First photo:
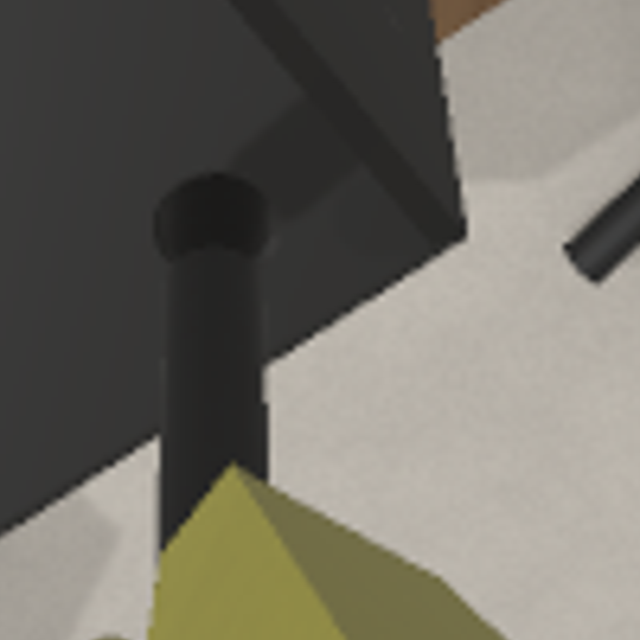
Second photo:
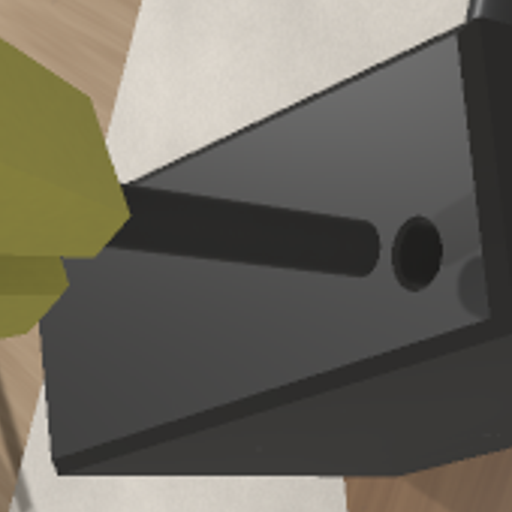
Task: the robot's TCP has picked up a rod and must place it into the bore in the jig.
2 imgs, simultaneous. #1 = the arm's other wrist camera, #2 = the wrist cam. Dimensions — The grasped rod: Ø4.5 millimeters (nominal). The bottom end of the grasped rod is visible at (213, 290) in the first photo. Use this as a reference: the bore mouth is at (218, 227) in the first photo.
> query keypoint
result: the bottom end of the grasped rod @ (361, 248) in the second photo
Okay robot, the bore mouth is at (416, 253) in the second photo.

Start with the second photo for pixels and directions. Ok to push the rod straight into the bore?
Yes. It's lined up and straight, so slide it straight in.
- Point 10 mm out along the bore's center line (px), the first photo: (218, 341)
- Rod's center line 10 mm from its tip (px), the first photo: (213, 413)
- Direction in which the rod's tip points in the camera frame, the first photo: [-0.05, -0.42, 0.90]
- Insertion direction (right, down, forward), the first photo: [-0.05, -0.43, 0.90]
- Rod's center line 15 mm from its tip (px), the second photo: (192, 226)
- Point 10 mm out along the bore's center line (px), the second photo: (314, 240)
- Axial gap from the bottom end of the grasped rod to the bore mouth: 5 mm
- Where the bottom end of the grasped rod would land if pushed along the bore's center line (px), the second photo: (414, 255)
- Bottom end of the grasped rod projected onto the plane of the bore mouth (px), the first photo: (213, 231)
